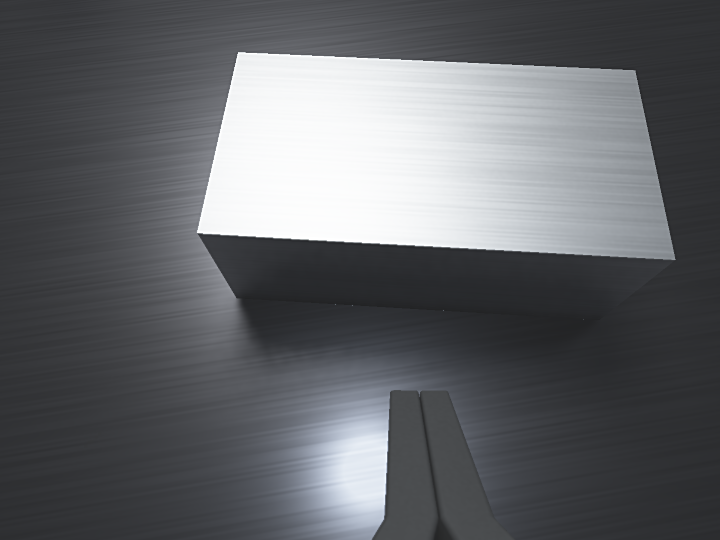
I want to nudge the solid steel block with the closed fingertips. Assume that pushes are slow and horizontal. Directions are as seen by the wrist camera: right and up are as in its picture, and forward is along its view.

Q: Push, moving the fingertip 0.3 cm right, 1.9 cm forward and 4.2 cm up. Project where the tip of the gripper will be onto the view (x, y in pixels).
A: [419, 220]

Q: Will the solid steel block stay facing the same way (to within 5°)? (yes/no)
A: yes

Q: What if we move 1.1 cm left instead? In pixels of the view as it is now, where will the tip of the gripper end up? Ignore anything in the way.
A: [355, 437]
